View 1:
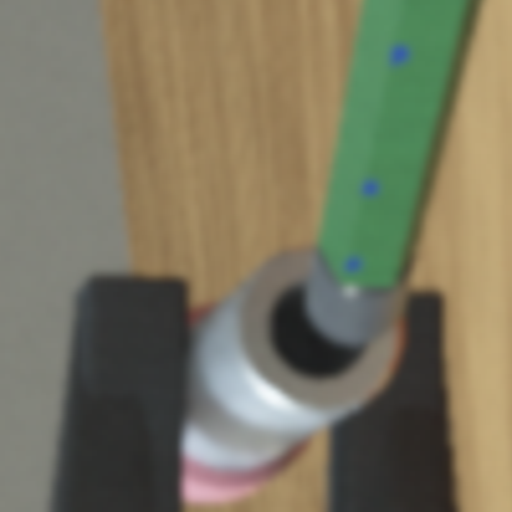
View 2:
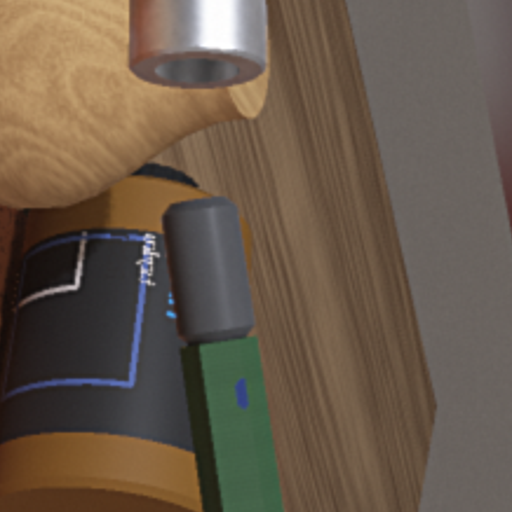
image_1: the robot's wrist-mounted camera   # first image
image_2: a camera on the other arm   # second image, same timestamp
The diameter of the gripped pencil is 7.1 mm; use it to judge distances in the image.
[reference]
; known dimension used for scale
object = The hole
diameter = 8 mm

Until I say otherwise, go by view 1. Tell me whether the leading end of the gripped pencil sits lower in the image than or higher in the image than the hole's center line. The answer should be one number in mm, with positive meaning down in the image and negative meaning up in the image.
0
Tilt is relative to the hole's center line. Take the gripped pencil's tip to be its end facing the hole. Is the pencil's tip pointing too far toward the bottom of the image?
Yes
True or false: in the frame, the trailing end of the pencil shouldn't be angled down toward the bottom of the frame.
False
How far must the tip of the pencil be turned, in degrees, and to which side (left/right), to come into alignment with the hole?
8.4 degrees, left
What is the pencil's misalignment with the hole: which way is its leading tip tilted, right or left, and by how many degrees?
Right, 8.4 degrees
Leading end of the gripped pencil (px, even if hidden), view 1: [354, 301]
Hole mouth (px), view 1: [319, 327]
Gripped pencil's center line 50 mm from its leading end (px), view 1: [414, 41]
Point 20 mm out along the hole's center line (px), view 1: [377, 284]
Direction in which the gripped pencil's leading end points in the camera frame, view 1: [-0.15, 0.43, 0.89]
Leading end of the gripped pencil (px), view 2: [197, 200]
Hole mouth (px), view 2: [197, 71]
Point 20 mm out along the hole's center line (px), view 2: [197, 283]
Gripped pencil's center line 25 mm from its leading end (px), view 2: [238, 479]
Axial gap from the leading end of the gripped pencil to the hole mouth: 12 mm
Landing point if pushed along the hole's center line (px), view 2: [197, 70]
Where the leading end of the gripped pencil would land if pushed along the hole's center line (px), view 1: [319, 328]
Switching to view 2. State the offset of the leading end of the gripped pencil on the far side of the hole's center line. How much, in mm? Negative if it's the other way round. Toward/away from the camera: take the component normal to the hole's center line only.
0
